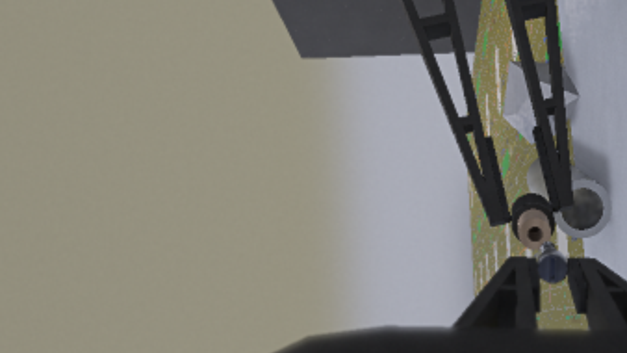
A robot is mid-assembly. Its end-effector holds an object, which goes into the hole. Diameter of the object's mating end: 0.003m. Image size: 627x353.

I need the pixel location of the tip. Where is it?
[547, 248]
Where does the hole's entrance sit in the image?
[535, 234]
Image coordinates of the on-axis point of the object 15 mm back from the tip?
[552, 266]
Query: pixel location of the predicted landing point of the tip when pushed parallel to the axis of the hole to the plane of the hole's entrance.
[543, 230]
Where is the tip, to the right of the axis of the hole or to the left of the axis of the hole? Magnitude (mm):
Right, 2 mm
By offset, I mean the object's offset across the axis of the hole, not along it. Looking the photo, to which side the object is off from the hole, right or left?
Right
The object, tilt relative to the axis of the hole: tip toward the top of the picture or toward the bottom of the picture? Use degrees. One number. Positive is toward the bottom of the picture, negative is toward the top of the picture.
0
